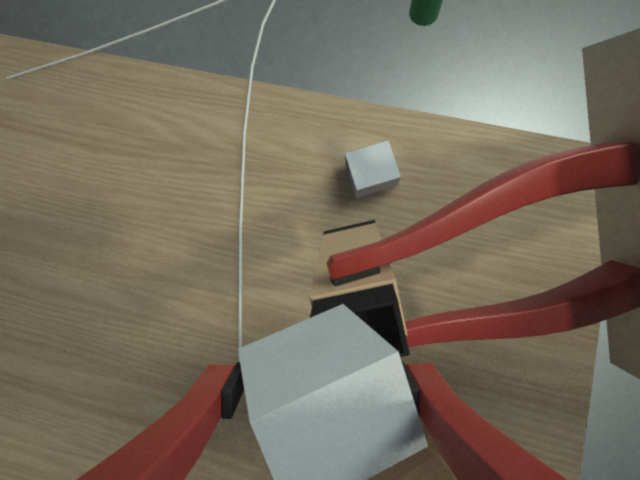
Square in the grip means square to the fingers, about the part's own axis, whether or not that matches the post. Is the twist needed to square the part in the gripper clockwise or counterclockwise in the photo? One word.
clockwise
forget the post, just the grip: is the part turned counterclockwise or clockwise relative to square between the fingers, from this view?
counterclockwise
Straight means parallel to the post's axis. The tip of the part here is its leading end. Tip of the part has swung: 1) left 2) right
1
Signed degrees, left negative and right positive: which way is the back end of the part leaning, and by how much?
+18°
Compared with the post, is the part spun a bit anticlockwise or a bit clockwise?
anticlockwise
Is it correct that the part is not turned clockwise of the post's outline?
Yes
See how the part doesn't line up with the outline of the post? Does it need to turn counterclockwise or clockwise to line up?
clockwise
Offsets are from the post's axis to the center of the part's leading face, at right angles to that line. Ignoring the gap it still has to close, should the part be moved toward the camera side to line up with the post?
Yes
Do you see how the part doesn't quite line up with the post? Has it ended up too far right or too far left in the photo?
It's ended up too far left.
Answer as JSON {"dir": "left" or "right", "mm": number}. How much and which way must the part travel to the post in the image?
{"dir": "right", "mm": 14.4}
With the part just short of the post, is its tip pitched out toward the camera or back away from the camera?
Back away from the camera
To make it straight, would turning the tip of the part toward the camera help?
Yes
